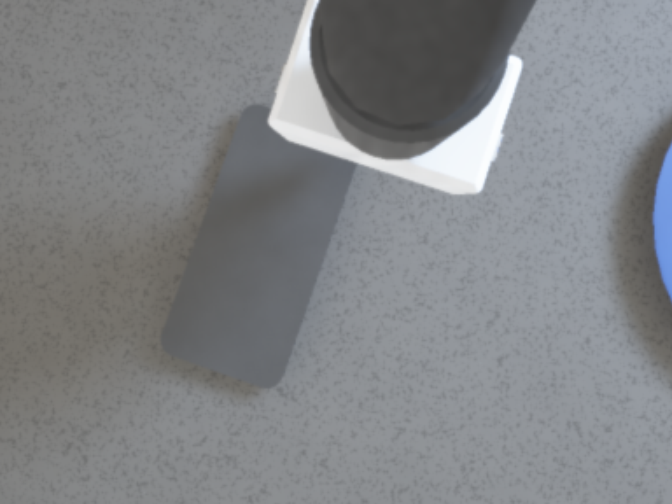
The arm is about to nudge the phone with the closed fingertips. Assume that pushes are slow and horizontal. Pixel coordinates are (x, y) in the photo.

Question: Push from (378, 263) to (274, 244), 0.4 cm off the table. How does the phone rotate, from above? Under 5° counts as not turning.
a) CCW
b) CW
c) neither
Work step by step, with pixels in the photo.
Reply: In the photo, it goes mostly left.
The center of mass is at (262, 244).
The push's line passes through the center of mass.
Pushing left, through the center of mass, slides it with almost no turn.
Answer: c
